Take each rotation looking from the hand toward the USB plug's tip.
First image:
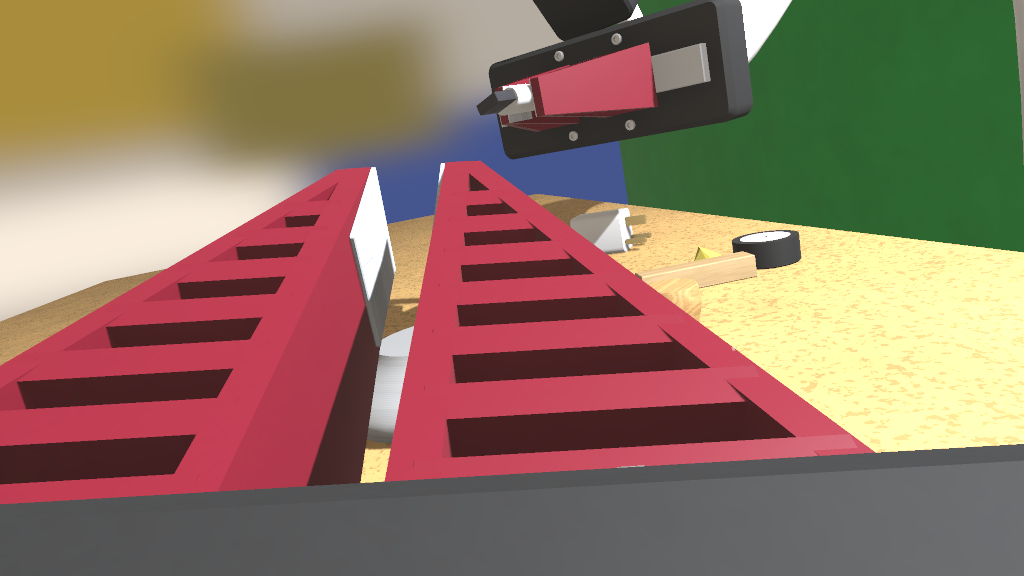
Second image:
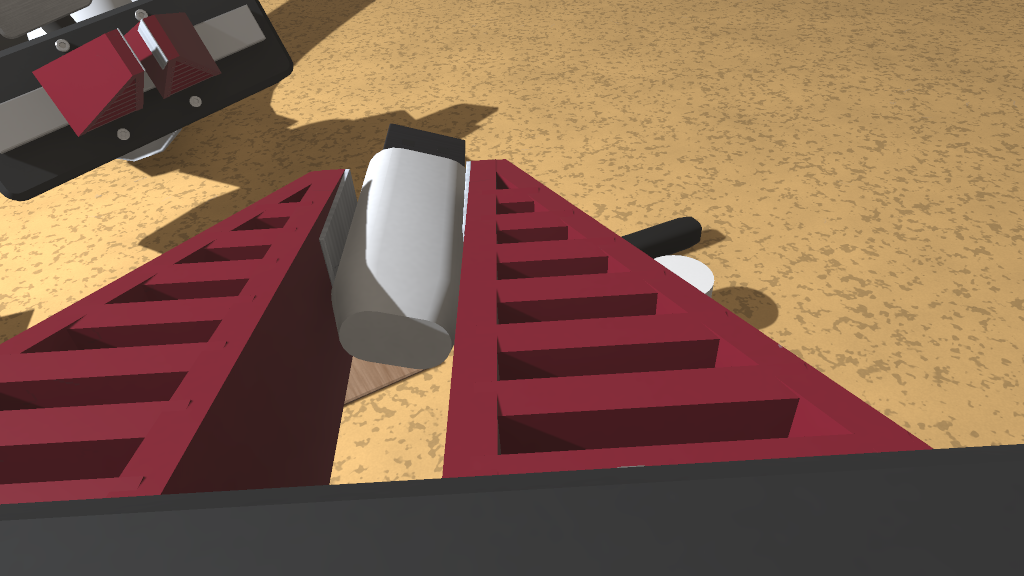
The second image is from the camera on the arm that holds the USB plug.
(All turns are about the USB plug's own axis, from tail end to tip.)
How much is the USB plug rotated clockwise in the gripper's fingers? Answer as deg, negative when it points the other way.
18.0
